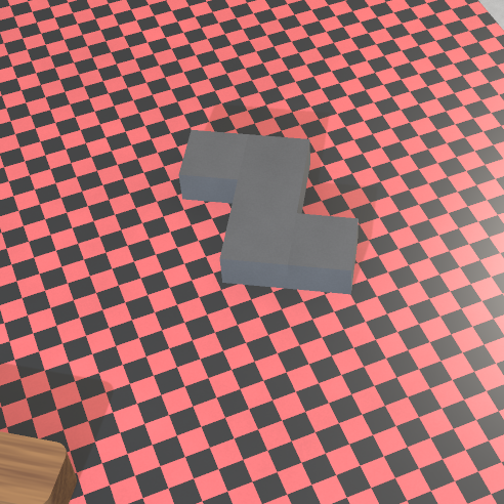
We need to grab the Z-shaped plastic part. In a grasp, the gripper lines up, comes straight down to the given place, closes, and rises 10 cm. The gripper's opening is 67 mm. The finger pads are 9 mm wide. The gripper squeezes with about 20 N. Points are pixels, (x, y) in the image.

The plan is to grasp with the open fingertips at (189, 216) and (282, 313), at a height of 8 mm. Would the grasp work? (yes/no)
no
